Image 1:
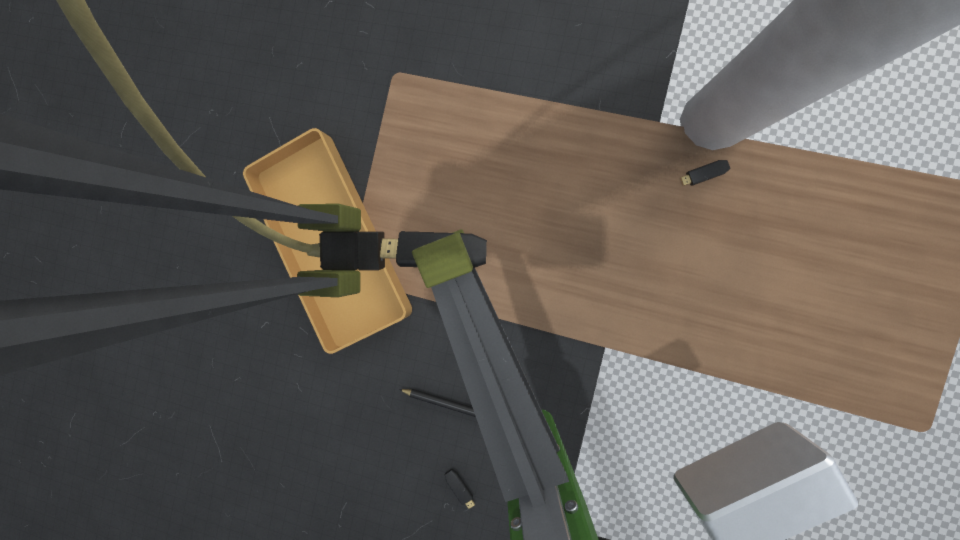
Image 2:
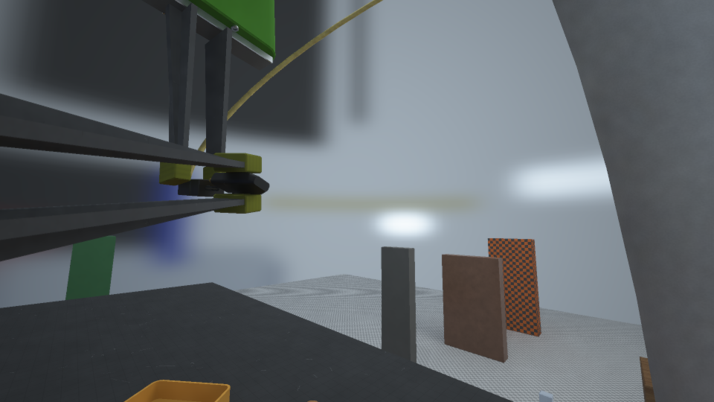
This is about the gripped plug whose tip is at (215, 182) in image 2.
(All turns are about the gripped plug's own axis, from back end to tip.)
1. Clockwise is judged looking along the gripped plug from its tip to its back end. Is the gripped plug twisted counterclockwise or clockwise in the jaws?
Counterclockwise
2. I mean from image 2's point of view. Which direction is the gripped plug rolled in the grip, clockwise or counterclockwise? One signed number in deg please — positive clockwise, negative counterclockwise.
29
